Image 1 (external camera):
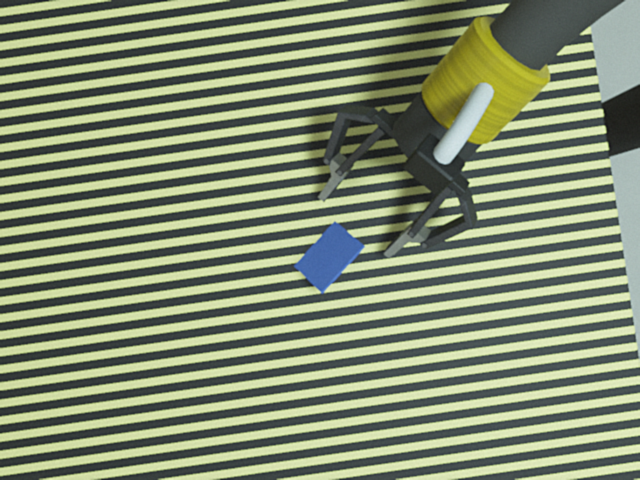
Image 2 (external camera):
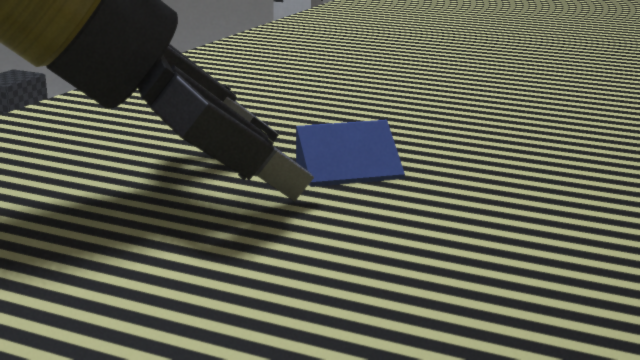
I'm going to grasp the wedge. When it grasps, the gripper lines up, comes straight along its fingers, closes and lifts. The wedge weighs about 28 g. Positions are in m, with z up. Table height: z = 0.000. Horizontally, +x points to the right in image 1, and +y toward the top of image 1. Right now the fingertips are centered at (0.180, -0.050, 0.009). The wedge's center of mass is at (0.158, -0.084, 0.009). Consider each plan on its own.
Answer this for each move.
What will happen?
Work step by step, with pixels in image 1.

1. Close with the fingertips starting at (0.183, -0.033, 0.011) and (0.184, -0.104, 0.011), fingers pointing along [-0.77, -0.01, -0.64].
Open fingertips: (360, 204) and (360, 281)
Their height above the table: 0.011 m
Way in: clear.
The fingers overlap it by 0.011 m from their tips.
They meet a corner or a slope.
That's too steep for friction to hold.
Answer: It slips out as the fingers close.

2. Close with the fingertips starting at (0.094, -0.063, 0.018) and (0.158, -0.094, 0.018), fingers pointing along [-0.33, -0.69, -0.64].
Open fingertips: (262, 237) and (332, 271)
Their height above the table: 0.018 m
Way in: a finger hits the wedge at (349, 255).
Answer: A finger hits the wedge on the way in.
